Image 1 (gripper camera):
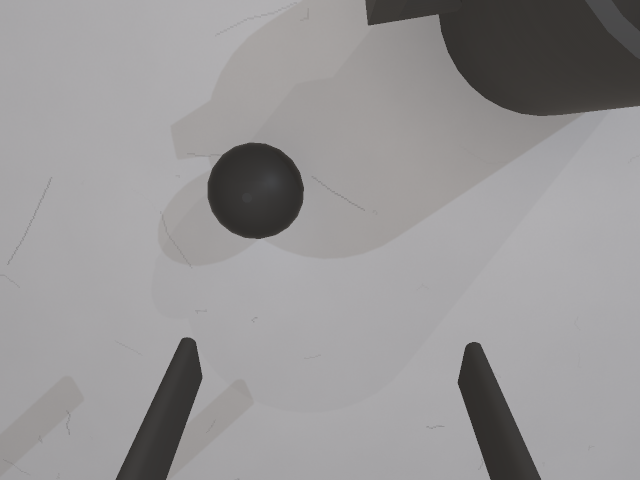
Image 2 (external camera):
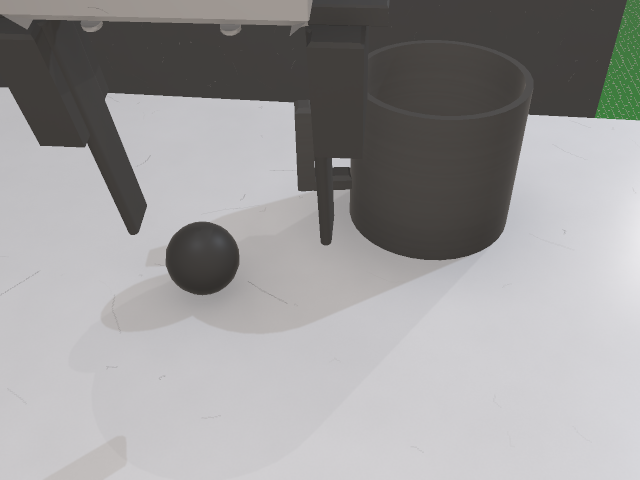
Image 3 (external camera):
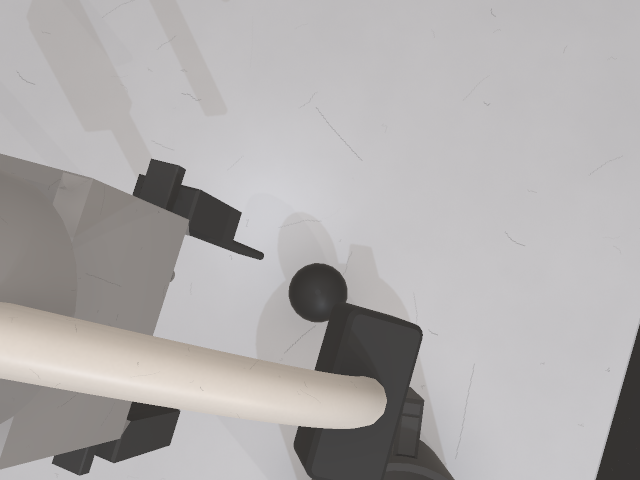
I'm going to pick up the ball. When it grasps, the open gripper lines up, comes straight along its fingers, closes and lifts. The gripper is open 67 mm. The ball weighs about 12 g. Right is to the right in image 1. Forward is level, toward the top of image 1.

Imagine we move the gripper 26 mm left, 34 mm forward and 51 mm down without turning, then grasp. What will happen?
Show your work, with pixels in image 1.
Open fingertips: [164, 201] and [350, 203]
Their height above the table: 17 mm
Way in: clear.
The fingers overlap it by 16 mm from their tips.
Width at the pads: 33 mm
Once gripped, the pads press on it about 10° from head-on.
Weight: about 12 g
Center of mass: [256, 191]
The pads can hold that.
Answer: It's held firmly, and lifts cleanly.

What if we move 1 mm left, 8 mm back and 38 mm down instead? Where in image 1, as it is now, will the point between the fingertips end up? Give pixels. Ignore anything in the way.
[326, 325]

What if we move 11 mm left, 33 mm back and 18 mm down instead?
[294, 425]
